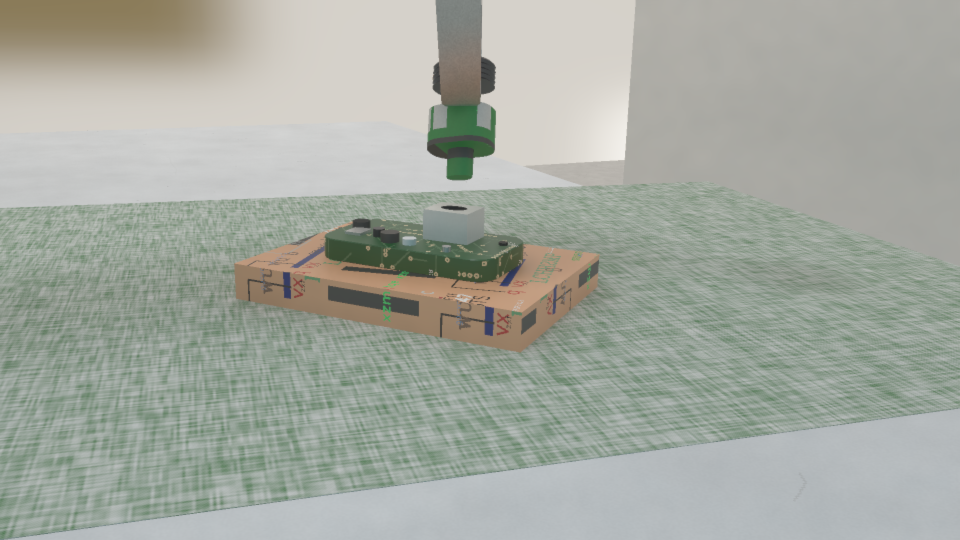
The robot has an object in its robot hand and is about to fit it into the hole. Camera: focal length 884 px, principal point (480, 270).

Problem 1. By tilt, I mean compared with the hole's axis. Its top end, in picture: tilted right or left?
right
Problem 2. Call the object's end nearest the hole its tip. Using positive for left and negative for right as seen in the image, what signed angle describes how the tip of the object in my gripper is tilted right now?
2°
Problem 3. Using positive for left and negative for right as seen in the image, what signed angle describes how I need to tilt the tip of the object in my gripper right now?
-2°
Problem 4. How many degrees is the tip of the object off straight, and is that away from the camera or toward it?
28°, toward the camera
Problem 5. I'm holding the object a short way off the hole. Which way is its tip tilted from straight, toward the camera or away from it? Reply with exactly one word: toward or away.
toward
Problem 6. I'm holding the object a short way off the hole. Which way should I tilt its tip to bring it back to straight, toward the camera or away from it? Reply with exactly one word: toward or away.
away
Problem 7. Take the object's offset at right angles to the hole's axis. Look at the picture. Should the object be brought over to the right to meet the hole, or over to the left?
left
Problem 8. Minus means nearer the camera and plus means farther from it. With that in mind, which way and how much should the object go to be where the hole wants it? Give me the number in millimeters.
+7.6 mm
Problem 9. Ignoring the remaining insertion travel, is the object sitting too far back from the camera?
No.
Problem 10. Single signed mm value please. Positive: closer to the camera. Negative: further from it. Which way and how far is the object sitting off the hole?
7.6
